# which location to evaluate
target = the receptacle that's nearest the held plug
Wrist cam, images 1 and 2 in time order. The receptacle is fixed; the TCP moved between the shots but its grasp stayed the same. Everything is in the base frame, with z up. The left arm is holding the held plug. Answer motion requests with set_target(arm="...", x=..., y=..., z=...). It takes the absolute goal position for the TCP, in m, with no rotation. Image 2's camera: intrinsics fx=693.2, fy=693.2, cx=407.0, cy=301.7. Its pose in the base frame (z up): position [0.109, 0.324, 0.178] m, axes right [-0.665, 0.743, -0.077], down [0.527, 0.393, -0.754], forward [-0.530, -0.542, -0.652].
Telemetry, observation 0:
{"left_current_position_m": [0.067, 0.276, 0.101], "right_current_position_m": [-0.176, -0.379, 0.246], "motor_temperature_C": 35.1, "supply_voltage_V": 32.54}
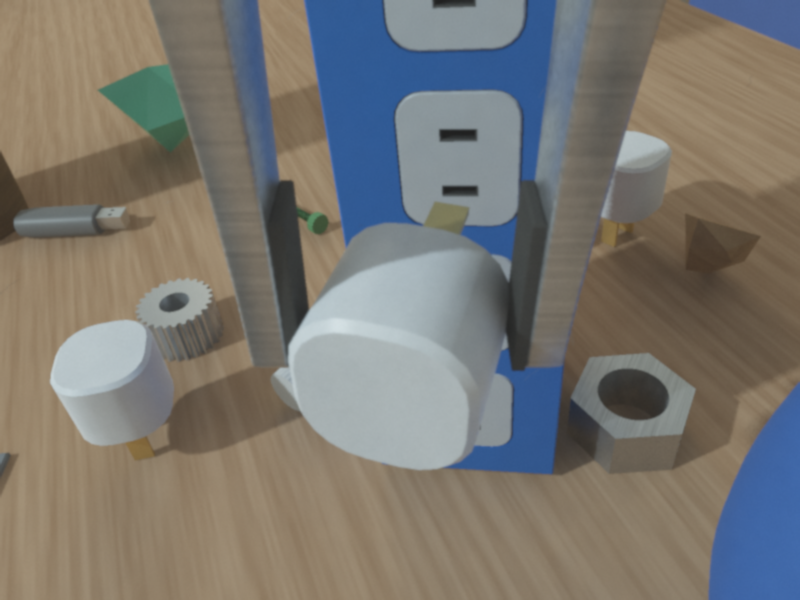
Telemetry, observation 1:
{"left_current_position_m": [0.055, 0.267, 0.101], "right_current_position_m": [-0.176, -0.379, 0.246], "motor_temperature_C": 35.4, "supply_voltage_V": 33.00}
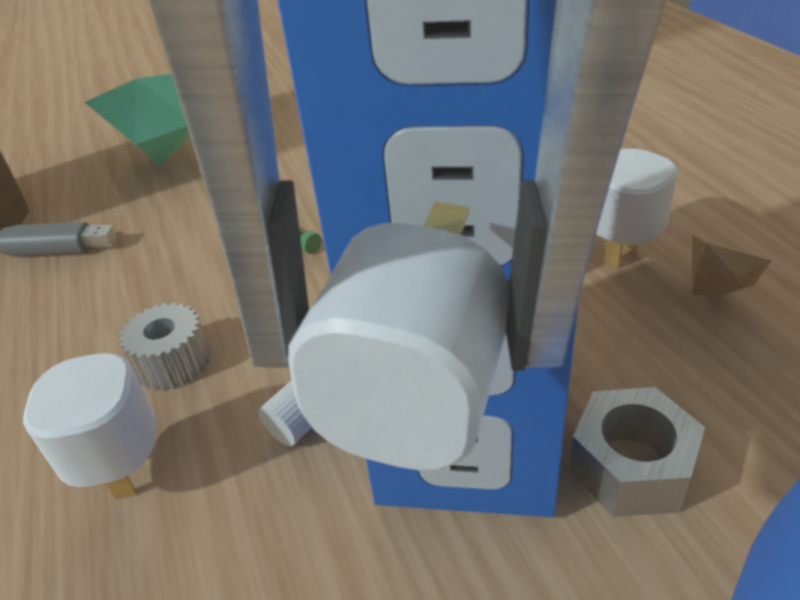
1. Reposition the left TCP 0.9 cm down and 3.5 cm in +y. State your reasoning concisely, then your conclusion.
Now at [0.055, 0.267, 0.101]
Move by [0.000, 0.035, -0.009]
x: 0.055 + 0.000 = 0.055
y: 0.267 + 0.035 = 0.302
z: 0.101 - 0.009 = 0.092
Answer: set_target(arm="left", x=0.055, y=0.302, z=0.092)
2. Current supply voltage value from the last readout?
33.00 V
